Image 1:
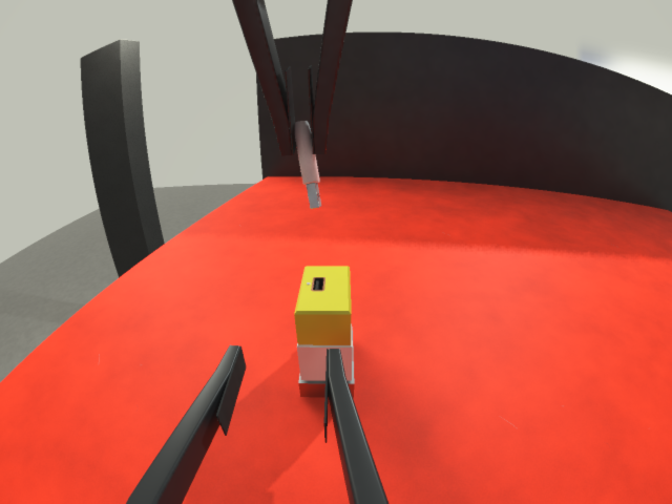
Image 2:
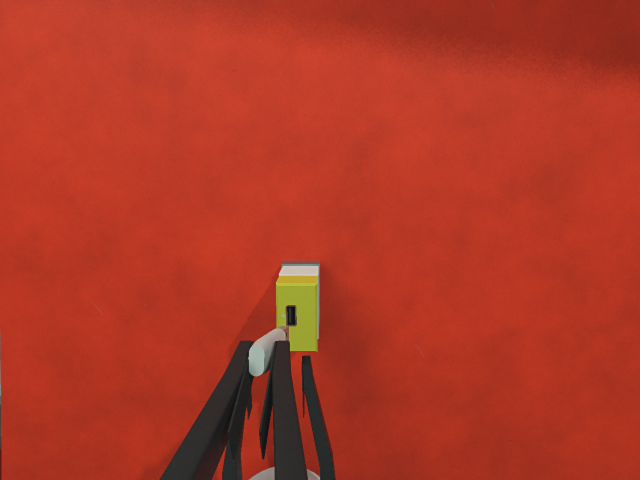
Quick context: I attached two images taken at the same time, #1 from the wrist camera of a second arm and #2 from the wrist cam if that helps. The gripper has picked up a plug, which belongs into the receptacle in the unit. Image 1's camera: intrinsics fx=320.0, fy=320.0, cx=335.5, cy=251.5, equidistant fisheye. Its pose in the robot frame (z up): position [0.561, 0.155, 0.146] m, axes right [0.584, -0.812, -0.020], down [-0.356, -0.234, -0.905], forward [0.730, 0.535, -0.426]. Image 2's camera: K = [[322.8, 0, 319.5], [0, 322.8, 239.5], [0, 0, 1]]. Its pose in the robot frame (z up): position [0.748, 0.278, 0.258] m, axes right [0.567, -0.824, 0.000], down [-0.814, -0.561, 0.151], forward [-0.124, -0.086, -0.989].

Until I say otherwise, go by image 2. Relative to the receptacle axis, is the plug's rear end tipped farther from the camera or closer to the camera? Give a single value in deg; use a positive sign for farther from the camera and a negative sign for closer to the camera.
-11

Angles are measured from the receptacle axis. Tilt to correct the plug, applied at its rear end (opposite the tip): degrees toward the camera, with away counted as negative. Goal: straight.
-11°

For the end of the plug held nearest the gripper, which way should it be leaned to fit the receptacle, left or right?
right

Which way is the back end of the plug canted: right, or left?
It's canted left.

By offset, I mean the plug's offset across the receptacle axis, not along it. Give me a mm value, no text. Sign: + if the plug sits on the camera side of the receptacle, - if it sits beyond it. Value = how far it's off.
4
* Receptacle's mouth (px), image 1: (318, 283)
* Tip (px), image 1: (316, 207)
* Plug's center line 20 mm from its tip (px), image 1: (309, 167)
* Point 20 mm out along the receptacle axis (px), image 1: (316, 249)
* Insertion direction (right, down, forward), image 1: [0.02, 0.90, 0.43]
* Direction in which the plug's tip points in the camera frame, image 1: [0.17, 0.97, 0.19]
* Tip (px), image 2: (284, 337)
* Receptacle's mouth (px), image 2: (291, 315)
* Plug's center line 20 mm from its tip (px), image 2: (273, 346)
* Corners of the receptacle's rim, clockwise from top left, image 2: (287, 306), (295, 306), (295, 325), (287, 325)
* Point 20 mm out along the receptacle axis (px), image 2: (288, 329)
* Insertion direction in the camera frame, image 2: [0.00, -0.15, 0.99]
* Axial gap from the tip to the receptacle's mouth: 40 mm
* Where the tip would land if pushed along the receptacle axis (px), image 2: (291, 309)
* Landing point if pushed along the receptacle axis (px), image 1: (319, 279)

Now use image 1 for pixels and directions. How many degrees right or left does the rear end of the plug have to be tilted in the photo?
8° right.

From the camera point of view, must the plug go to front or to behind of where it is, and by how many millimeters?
To front, 4 mm

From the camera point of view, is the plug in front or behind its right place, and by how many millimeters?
Behind, 4 mm
